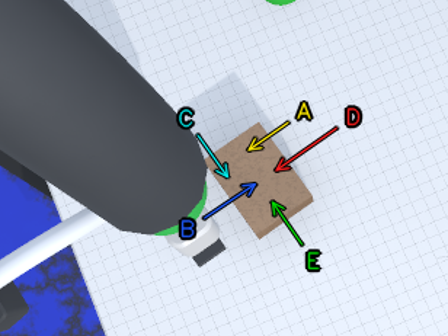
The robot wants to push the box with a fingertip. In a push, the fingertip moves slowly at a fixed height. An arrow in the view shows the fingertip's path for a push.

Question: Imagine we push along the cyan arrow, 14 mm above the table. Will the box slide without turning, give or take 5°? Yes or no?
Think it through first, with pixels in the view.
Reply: The push goes from (197, 135) to (227, 176).
In the view, it goes mostly down.
The center of mass is at (259, 181).
The push's line passes left of the center of mass.
Pushing down, left of the center of mass, turns it counterclockwise.
Answer: No
